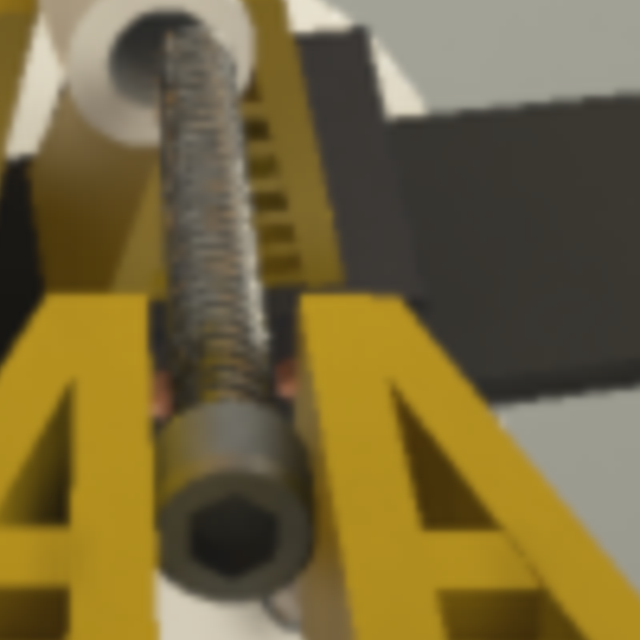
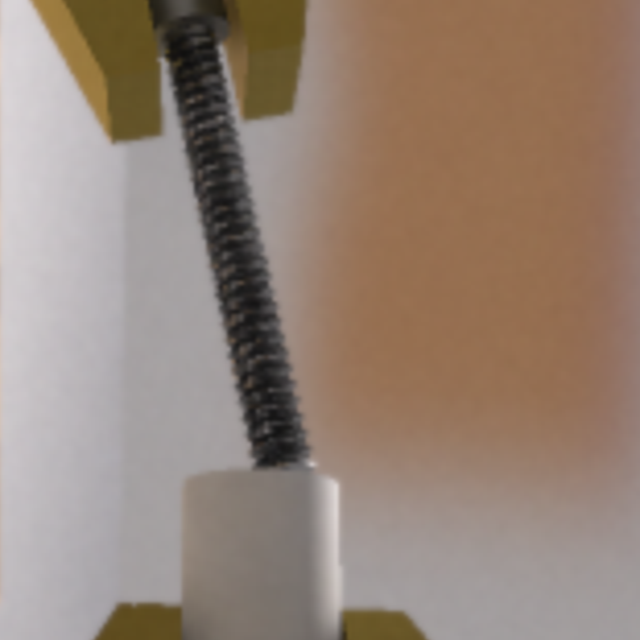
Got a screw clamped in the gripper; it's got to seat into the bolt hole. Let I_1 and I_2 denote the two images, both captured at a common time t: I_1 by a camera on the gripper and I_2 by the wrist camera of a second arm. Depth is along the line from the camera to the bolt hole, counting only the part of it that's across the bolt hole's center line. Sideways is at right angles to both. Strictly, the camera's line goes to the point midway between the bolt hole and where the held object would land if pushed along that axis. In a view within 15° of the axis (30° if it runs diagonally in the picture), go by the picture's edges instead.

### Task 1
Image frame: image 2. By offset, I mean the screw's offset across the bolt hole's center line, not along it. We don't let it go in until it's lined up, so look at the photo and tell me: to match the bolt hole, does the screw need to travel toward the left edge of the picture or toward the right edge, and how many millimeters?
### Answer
Toward the left edge, 1.2 mm

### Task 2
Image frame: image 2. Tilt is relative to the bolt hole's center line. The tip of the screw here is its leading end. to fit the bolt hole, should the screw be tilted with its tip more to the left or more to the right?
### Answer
left

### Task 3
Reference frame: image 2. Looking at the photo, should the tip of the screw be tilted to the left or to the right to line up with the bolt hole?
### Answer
To the left.

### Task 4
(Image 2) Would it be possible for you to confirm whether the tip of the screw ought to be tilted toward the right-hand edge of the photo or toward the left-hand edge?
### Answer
It ought to be tilted toward the left-hand edge.
